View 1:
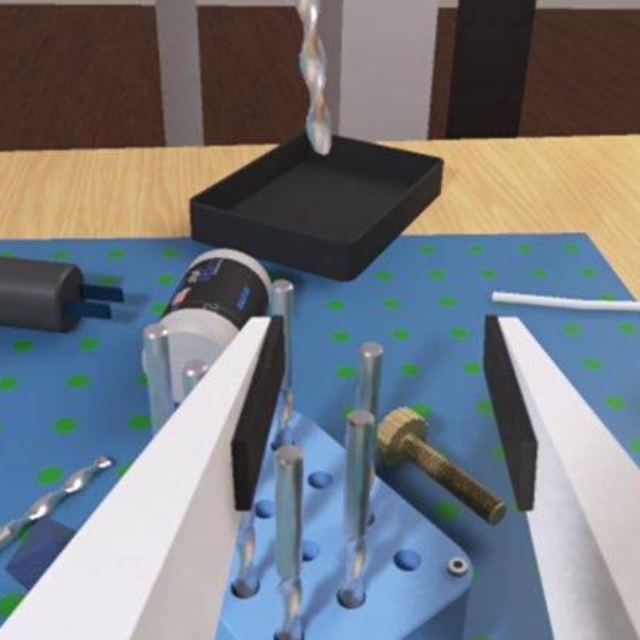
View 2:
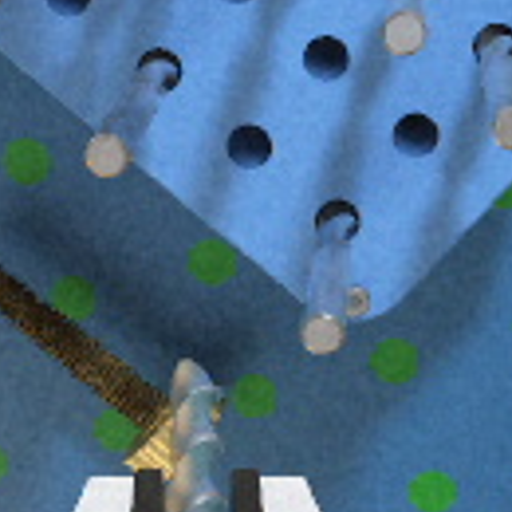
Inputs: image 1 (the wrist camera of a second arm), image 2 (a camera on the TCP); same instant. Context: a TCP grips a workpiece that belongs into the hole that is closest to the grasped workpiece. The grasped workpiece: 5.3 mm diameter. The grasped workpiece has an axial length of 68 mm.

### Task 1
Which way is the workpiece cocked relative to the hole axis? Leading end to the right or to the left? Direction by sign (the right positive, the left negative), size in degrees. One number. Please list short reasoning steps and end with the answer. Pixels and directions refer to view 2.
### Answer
Leading end at [196, 380]
30 mm back along its center line: [196, 499]
If it were straight, that would be at [160, 500]
The difference has a component of 36.2 px to the right
At about 11.5 px/mm, that's 36.2 / 11.5 = 3.1 mm
Its rear end leans asin(3.1 / 30) = 6° that way, so its leading end points to the left
=> -6

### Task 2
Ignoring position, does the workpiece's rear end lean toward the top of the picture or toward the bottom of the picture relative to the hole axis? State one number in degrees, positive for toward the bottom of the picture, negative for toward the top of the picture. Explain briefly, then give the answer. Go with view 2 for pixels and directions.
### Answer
Leading end at [196, 380]
30 mm back along its center line: [196, 499]
If it were straight, that would be at [160, 500]
The difference has a component of 2.0 px toward the top of the picture
At about 10.6 px/mm, that's 2.0 / 10.6 = 0.2 mm
Its rear end leans asin(0.2 / 30) = 0° that way
=> 0

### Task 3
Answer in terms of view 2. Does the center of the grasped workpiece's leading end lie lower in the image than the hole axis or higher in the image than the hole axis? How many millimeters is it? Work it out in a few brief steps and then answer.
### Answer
Leading end at [196, 380], hole at [249, 146]
Gap along the axis ≈ 89.8 mm
Pushed straight in, it lands at [262, 163]
Its miss has a component of 15.9 px toward the bottom of the picture
Scale that way ≈ 6.79 px/mm
Offset = 15.9 / 6.79 = 2.3 mm
=> 2.3 mm lower

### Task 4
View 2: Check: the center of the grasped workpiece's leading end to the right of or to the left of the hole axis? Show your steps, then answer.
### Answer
Leading end at [196, 380], hole at [249, 146]
Gap along the axis ≈ 89.8 mm
Pushed straight in, it lands at [262, 163]
Its miss has a component of 13.2 px to the right
Scale that way ≈ 6.95 px/mm
Offset = 13.2 / 6.95 = 1.9 mm
=> Right
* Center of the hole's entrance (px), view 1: [319, 479]
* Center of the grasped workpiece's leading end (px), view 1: [321, 150]
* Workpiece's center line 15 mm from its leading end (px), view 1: [314, 80]
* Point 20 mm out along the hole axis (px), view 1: [321, 419]
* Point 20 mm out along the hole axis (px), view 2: [237, 182]
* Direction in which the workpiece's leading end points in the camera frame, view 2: [0.00, -0.33, 0.94]
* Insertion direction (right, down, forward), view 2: [0.10, -0.34, 0.94]
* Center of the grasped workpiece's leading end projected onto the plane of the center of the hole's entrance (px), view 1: [314, 472]

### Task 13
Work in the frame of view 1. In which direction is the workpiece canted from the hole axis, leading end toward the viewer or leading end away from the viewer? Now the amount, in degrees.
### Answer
1 deg toward
